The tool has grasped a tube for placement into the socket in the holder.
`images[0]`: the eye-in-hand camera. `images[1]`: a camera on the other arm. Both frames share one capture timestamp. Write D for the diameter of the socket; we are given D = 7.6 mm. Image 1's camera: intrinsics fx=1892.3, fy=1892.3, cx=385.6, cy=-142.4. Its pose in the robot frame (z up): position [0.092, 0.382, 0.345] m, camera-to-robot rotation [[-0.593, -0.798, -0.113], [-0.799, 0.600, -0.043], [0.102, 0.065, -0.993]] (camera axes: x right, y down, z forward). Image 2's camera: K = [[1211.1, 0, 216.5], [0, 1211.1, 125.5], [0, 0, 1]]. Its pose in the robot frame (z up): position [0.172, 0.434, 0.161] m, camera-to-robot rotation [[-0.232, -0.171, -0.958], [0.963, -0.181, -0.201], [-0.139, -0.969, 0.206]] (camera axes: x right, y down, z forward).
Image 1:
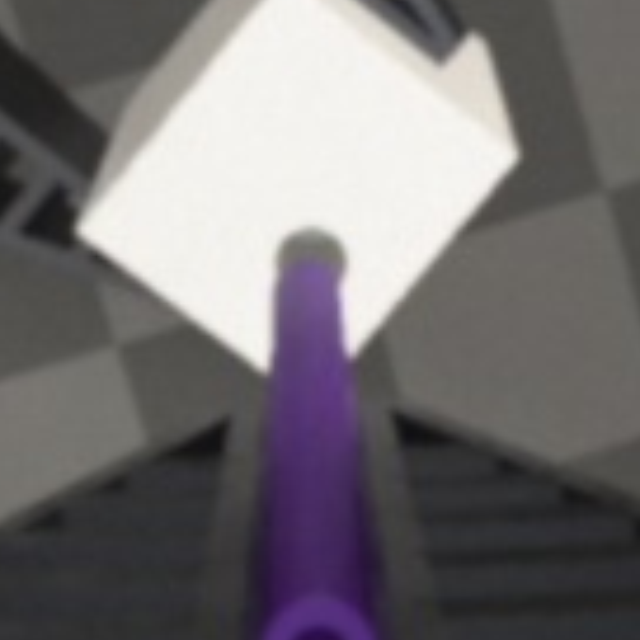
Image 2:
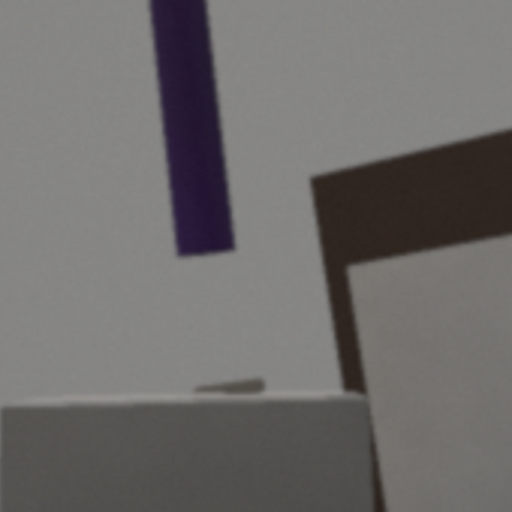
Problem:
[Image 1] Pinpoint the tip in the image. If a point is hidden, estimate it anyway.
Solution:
[306, 292]
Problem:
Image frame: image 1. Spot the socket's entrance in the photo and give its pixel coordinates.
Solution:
[311, 262]
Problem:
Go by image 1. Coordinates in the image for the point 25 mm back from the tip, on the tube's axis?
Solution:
[309, 383]
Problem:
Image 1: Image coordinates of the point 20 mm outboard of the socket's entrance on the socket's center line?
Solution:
[307, 343]
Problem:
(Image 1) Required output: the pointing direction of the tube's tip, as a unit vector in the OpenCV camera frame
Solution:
[-0.05, -0.05, 1.00]
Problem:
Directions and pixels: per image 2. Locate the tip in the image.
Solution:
[206, 253]
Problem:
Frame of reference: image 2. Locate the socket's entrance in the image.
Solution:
[228, 394]
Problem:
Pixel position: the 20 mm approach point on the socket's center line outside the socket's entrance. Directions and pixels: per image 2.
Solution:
[223, 208]
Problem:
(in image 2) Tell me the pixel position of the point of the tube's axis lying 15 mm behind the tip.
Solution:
[191, 117]
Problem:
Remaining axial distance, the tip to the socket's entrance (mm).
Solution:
15 mm
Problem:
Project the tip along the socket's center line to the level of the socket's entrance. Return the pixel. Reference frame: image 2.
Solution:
[209, 394]
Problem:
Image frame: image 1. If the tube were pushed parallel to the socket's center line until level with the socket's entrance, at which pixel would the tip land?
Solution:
[309, 236]
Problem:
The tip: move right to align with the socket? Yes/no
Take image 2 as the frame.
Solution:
yes
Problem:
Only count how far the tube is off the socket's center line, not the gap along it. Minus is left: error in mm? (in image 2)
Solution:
-2 mm
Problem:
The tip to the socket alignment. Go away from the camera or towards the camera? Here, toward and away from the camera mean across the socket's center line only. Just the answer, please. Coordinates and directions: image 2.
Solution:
away
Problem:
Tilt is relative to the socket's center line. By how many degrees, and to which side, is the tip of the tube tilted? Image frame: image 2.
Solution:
5° to the right
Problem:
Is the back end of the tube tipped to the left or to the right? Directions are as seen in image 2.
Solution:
left
